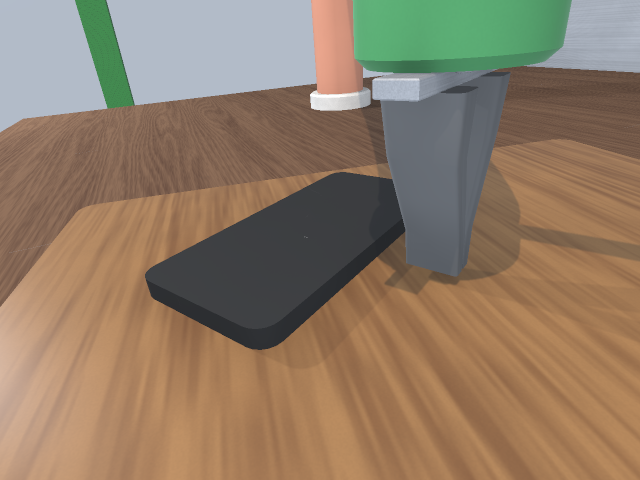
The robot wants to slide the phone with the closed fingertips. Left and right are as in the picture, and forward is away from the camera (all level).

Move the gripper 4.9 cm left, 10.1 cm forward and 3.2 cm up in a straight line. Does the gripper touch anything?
No.
